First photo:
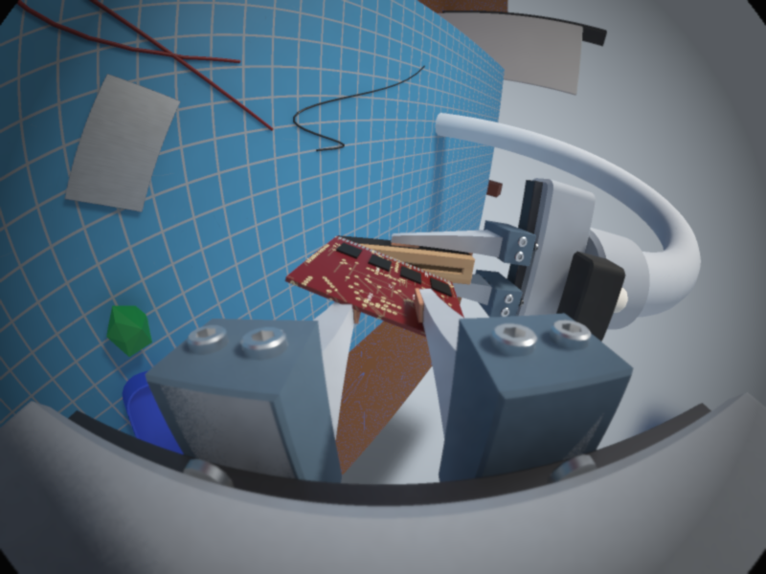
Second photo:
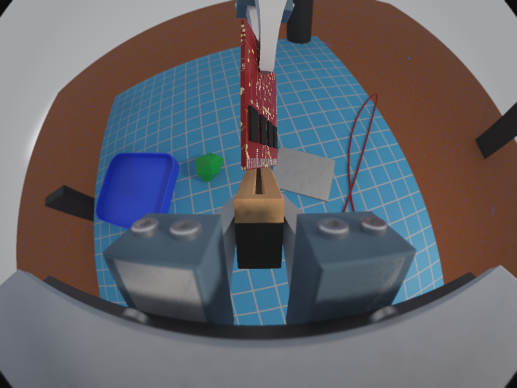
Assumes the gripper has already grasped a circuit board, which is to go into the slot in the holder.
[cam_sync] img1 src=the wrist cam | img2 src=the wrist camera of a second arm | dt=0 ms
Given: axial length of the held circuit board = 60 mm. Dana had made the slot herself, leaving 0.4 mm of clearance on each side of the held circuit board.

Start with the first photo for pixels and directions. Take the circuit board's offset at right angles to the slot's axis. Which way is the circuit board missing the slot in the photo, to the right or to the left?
It's missing it to the left.

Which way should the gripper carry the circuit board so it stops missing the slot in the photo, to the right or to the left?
It should carry it to the right.

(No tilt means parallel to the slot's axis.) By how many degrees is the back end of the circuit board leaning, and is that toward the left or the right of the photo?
6°, toward the left.

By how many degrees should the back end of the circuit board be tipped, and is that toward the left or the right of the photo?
6°, toward the right.

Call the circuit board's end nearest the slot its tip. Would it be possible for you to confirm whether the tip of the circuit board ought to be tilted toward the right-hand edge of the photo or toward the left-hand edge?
It ought to be tilted toward the left-hand edge.

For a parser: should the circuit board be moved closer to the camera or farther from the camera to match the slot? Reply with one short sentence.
It should be moved farther from the camera.

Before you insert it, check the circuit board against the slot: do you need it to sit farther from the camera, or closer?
Farther

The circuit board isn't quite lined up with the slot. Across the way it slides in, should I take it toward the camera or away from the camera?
away

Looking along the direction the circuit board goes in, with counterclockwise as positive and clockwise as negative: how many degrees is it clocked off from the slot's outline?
-15°

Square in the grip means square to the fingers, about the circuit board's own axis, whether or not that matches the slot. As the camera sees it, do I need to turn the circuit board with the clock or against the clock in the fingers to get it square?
against

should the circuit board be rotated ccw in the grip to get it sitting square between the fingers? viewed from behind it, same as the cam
yes
